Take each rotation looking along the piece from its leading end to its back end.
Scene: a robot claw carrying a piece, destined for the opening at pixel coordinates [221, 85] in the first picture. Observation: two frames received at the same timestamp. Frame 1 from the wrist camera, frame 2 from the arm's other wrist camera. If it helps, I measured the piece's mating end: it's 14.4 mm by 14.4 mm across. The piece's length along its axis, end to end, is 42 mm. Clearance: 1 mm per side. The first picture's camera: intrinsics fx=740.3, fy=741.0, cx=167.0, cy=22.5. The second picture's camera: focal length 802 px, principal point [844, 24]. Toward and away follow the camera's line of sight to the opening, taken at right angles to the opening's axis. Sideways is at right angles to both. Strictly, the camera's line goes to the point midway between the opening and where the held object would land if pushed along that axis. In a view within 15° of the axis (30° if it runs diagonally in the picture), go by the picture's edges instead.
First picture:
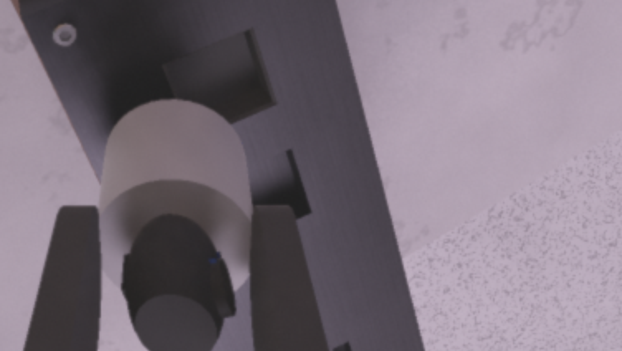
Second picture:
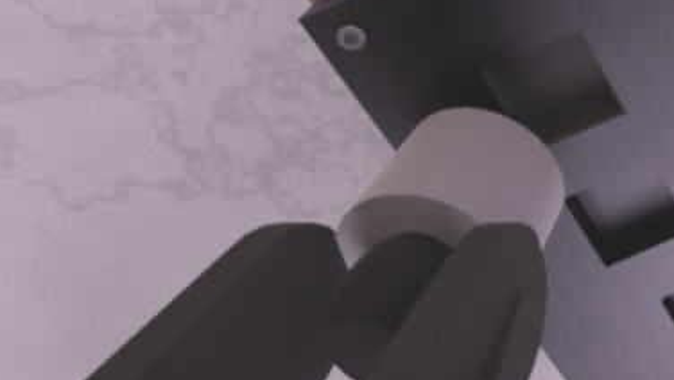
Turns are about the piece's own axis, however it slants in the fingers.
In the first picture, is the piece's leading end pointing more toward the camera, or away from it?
Away
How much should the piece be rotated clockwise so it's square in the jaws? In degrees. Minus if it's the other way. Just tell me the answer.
-17.6
